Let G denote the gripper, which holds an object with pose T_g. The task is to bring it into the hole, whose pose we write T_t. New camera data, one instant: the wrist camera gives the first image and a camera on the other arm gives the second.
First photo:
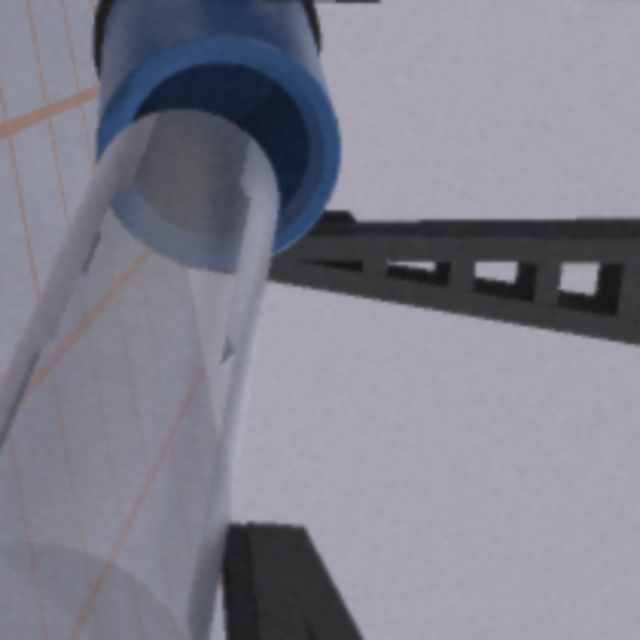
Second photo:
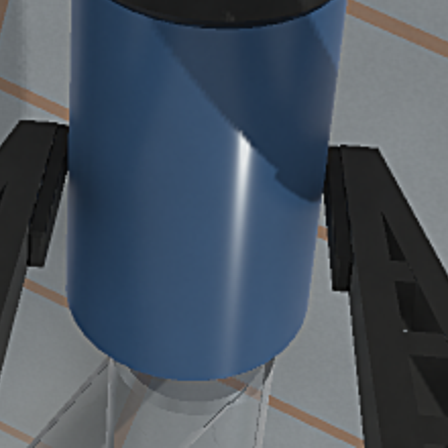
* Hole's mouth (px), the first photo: (218, 154)
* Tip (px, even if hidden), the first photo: (185, 196)
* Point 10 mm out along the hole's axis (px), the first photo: (221, 182)
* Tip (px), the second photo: (193, 336)
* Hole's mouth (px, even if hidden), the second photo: (187, 287)
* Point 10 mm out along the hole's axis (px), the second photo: (182, 348)
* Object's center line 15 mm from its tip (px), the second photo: (186, 409)
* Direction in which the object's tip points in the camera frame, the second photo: [0.06, -0.83, -0.56]
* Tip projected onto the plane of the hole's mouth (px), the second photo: (199, 264)
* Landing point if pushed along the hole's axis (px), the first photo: (183, 162)
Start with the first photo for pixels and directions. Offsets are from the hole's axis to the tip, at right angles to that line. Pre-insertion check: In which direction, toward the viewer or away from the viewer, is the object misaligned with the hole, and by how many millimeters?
Away from the viewer, 0.6 mm
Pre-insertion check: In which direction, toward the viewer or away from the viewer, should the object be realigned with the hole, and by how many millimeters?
Toward the viewer, 0.6 mm
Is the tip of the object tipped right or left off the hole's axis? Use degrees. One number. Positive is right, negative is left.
6
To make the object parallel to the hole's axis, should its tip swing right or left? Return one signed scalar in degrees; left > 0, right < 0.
6
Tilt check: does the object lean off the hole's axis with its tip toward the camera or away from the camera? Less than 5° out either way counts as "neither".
neither
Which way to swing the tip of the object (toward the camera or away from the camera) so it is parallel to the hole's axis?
Toward
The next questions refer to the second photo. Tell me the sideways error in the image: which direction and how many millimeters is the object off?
Right, 1.2 mm
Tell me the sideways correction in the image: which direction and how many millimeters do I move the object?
Left, 1.2 mm
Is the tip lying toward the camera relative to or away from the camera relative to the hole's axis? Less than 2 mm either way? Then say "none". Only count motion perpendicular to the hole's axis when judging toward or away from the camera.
Away
